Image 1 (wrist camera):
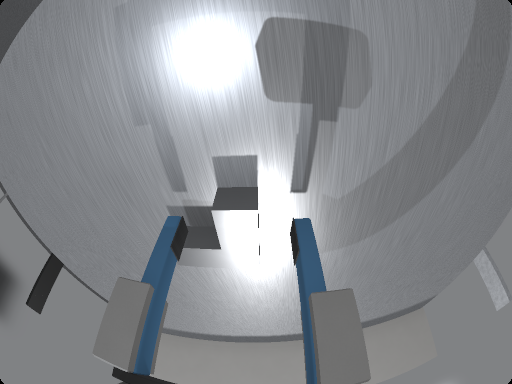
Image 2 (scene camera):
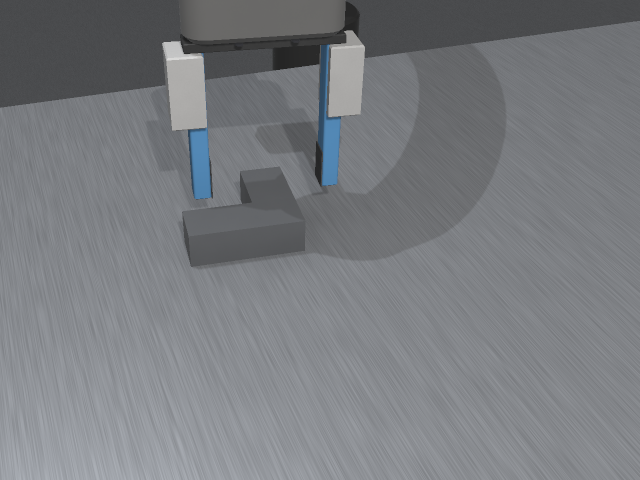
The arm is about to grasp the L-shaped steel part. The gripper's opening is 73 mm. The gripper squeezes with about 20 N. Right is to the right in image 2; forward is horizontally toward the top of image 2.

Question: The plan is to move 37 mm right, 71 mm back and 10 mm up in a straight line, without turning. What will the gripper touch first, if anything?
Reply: The L-shaped steel part
